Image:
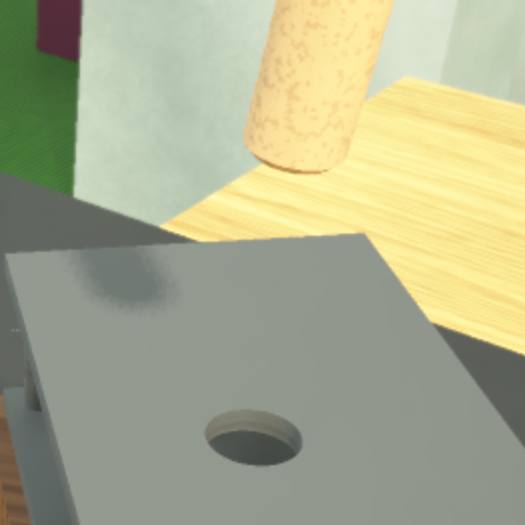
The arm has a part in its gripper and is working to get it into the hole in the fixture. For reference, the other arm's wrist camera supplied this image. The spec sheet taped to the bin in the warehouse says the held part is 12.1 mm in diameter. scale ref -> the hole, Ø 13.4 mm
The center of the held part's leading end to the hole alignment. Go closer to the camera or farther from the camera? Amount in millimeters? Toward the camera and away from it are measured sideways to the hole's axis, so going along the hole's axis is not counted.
Farther, 3.4 mm

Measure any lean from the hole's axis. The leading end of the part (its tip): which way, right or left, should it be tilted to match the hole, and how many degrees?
Right, 6°

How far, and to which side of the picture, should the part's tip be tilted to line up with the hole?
6° to the right

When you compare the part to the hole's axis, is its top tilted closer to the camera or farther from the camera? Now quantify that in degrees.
Closer, 2°

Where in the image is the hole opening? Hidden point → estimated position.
(253, 436)

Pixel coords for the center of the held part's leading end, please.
(292, 154)

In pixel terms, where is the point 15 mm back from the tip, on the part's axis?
(326, 30)

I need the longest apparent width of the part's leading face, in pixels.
84 px

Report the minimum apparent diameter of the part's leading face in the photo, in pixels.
37 px

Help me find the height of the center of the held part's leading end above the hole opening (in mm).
43.1 mm

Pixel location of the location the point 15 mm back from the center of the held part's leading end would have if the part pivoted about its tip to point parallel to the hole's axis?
(311, 26)

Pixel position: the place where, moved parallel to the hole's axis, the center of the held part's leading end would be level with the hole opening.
(247, 450)
